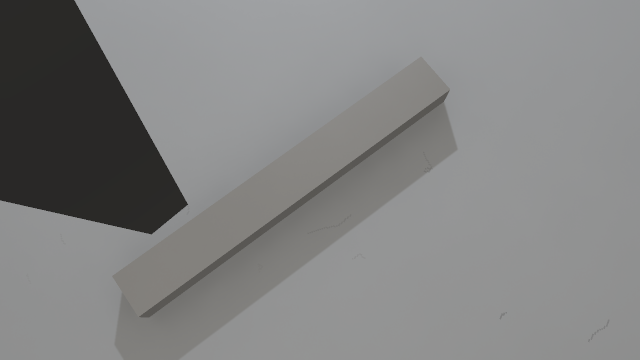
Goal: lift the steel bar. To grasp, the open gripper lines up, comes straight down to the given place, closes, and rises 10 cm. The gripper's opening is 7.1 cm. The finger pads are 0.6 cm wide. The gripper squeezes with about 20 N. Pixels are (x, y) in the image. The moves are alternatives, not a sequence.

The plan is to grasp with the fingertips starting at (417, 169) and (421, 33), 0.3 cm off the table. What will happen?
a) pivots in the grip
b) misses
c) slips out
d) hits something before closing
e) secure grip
a

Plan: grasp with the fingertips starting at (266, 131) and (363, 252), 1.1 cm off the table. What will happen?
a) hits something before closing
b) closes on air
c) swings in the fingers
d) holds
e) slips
d

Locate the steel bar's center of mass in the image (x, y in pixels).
(289, 182)

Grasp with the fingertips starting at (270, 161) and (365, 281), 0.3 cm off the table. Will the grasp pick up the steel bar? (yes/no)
yes

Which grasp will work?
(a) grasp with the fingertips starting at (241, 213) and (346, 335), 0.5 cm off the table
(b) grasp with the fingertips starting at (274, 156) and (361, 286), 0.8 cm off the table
(b)

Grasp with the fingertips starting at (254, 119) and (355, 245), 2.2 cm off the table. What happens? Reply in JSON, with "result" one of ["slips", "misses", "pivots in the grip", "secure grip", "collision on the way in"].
{"result": "misses"}

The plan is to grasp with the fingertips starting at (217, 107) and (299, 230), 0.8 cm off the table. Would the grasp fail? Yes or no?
No

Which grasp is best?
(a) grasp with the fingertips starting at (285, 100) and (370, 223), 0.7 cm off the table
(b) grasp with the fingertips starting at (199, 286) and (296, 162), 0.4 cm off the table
(a)

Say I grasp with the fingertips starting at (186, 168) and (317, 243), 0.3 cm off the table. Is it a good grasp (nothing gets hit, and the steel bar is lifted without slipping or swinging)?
No

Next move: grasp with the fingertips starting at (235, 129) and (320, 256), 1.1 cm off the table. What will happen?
It's held firmly, and lifts cleanly.
